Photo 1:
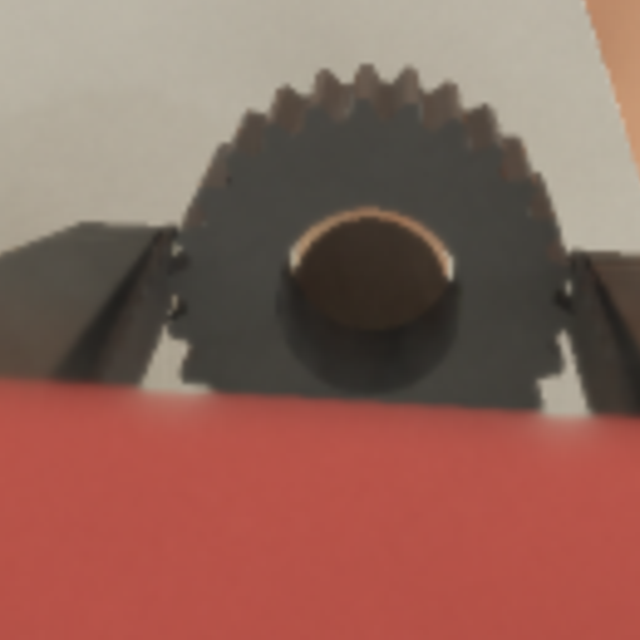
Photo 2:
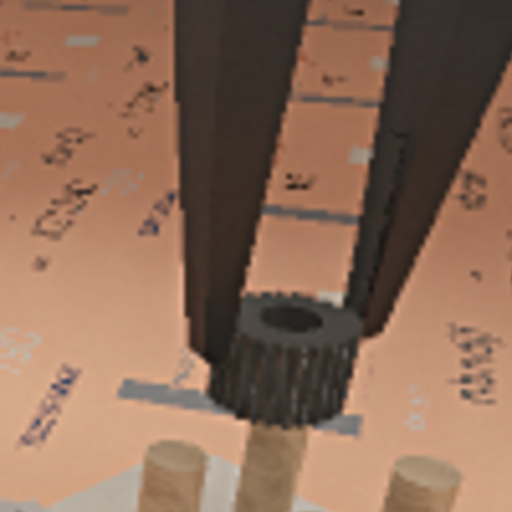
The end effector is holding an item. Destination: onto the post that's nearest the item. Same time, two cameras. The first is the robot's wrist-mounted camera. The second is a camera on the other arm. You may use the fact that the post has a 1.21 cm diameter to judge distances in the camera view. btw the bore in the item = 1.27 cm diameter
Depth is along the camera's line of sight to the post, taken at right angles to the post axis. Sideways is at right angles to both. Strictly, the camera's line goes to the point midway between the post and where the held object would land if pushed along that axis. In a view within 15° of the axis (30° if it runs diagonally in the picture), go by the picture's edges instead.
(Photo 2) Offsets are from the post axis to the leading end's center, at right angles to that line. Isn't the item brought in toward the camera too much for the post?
No
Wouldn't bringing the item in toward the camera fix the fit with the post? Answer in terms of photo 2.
Yes
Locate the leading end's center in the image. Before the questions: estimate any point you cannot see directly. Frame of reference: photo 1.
[372, 246]
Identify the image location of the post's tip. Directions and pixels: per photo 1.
[370, 296]
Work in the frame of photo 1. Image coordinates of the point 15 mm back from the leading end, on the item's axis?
[369, 293]
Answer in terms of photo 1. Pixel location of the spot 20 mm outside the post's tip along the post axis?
[365, 367]
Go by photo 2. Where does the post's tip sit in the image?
[284, 405]
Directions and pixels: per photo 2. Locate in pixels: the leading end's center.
[274, 396]
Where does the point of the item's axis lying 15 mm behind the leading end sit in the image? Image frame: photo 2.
[288, 330]
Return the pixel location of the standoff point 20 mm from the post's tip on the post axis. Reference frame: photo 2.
[303, 315]
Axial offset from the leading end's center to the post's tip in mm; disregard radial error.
0.2 mm
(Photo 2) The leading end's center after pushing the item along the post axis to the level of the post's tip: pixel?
[274, 397]
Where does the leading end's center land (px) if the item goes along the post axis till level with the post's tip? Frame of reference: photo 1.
[372, 246]
